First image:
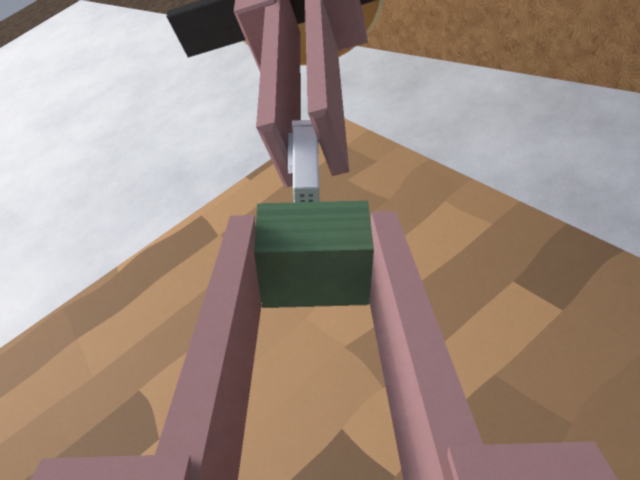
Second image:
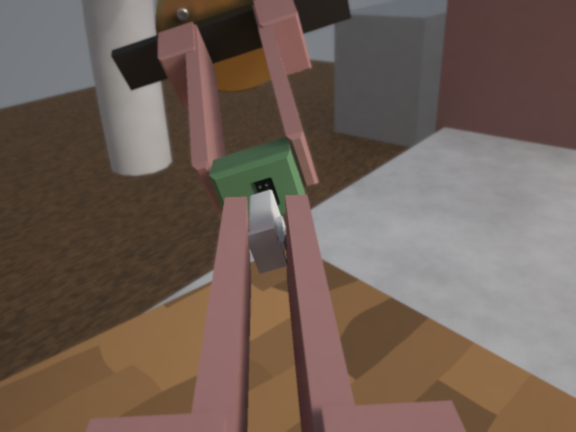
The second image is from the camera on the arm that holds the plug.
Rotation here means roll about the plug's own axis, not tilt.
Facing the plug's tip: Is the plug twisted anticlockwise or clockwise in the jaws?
Clockwise
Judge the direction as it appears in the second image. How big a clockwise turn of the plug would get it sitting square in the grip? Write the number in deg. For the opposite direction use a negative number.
16.3
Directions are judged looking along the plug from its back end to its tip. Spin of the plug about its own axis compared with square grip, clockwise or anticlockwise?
Anticlockwise
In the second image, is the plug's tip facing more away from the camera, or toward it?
Away
